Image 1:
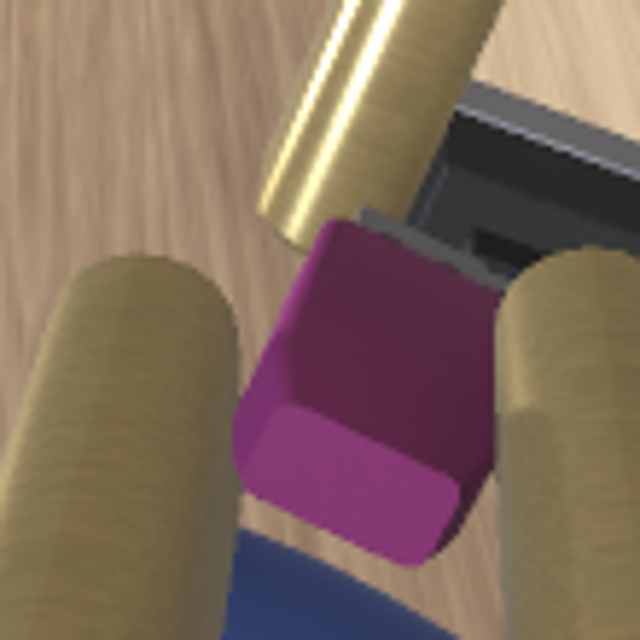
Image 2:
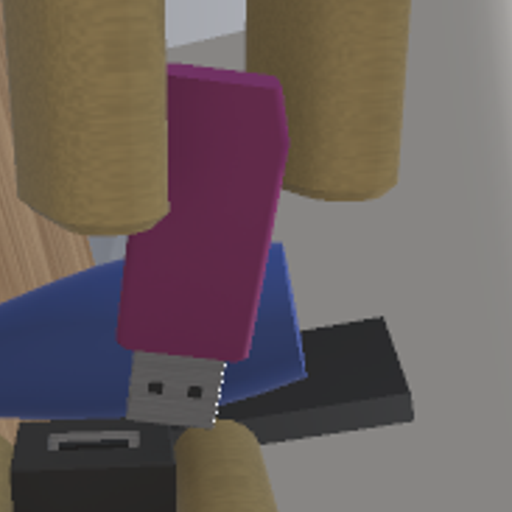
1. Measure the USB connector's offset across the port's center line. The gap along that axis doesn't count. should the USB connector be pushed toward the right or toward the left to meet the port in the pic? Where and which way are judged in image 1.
toward the right
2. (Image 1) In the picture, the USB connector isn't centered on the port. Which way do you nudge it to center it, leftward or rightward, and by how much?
Rightward, 9.9 mm
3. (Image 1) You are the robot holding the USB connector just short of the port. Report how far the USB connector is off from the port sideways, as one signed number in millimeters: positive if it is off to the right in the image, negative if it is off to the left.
-9.9 mm
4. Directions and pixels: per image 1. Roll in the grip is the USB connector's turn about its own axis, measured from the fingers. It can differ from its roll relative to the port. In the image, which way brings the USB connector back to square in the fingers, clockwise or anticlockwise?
anticlockwise
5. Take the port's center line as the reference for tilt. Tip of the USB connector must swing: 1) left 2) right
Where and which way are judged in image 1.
1
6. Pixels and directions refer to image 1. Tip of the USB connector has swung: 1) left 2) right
2
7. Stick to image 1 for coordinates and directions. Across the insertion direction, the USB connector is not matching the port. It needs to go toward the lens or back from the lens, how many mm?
Back from the lens, 3.8 mm.
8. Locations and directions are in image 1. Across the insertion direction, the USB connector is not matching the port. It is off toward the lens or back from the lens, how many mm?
Toward the lens, 3.8 mm.
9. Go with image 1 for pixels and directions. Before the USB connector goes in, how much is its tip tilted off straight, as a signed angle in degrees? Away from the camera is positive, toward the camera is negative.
+9°
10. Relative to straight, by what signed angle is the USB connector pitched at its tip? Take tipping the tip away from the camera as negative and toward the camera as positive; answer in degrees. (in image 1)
-9°
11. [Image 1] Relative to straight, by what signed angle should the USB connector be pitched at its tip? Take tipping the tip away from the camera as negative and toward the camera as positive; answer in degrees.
+9°
